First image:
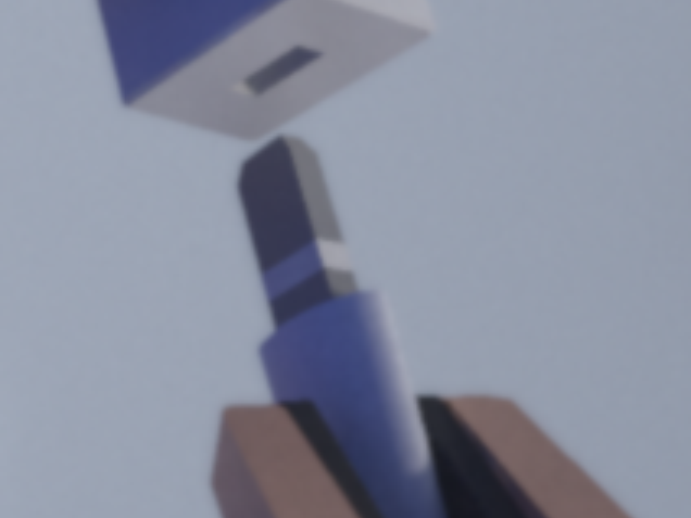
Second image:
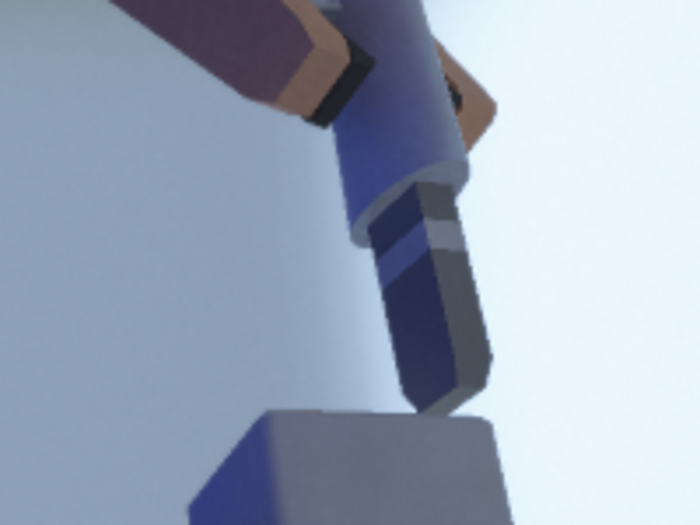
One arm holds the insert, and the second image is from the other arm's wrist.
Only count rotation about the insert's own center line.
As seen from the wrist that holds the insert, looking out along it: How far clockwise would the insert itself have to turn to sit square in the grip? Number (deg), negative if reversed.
-21
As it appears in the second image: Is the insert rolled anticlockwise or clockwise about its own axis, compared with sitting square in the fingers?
anticlockwise
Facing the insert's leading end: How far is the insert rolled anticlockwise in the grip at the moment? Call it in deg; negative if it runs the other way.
+21
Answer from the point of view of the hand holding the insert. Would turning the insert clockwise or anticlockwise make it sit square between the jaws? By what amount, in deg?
anticlockwise, 21 degrees
